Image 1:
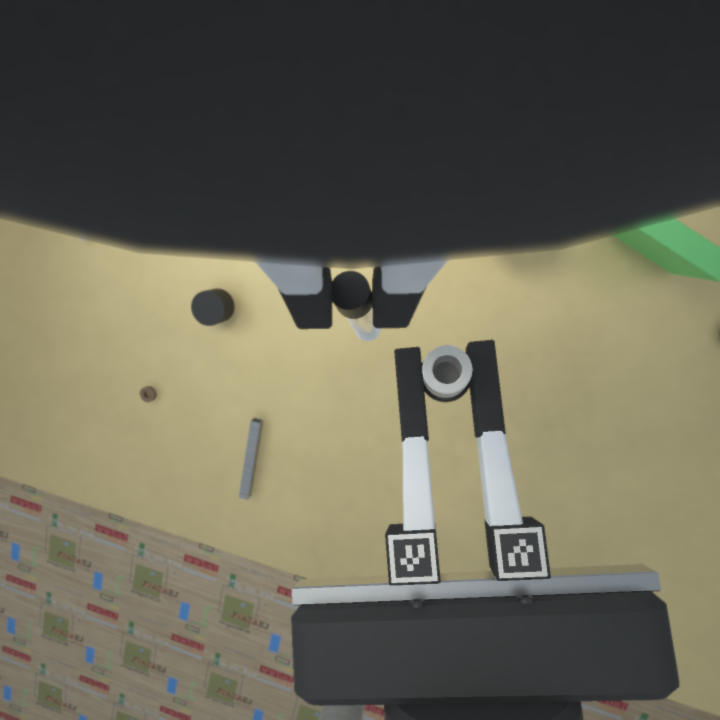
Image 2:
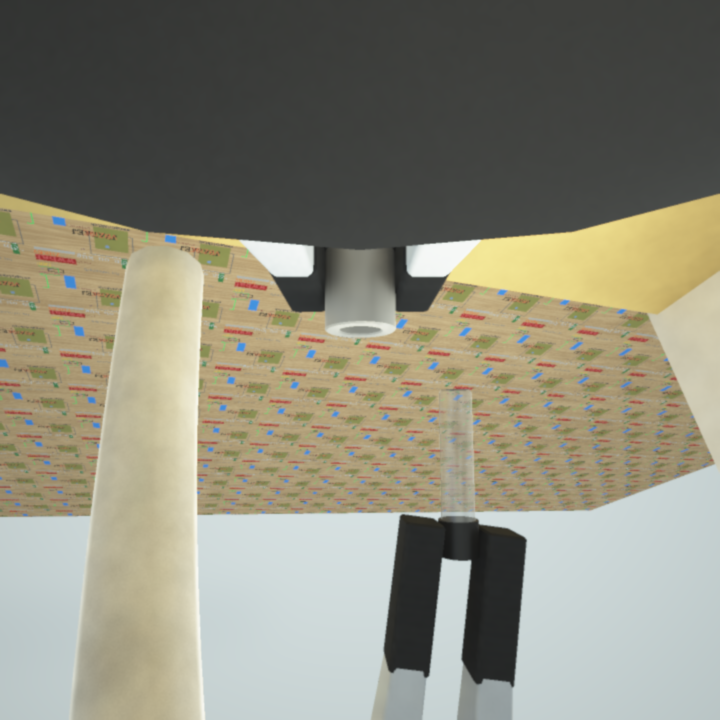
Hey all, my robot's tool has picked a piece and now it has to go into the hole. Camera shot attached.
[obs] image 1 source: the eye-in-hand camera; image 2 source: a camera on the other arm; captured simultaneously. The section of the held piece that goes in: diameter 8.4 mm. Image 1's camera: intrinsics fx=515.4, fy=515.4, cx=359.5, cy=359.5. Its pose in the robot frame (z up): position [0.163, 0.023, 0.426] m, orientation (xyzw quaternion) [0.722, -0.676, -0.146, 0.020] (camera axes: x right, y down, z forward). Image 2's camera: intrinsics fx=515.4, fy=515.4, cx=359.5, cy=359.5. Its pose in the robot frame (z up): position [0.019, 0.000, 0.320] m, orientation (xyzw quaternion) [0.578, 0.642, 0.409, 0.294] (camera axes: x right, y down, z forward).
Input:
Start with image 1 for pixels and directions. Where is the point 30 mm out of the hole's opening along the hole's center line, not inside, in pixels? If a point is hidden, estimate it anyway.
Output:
(451, 356)
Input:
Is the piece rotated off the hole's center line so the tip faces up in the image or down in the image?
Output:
Down
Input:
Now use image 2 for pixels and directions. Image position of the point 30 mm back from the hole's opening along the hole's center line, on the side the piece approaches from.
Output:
(361, 460)
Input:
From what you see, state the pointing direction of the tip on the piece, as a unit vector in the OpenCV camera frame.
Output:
[0.00, -0.99, 0.12]
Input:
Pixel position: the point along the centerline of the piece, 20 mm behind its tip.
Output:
(456, 468)
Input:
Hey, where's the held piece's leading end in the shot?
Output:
(454, 389)
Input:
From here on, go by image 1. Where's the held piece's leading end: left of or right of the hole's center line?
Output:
Left
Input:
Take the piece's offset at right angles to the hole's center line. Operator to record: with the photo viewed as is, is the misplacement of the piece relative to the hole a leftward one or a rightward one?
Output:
Leftward
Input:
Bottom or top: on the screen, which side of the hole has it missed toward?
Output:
top
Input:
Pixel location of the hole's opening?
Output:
(447, 369)
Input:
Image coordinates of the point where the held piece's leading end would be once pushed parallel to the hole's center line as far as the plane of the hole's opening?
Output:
(372, 336)
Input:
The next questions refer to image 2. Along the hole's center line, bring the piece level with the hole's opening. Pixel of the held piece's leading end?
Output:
(453, 341)
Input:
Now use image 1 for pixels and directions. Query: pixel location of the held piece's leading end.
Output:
(368, 329)
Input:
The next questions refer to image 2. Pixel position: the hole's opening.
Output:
(360, 330)
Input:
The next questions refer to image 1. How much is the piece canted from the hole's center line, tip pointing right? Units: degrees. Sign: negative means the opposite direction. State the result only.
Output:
0
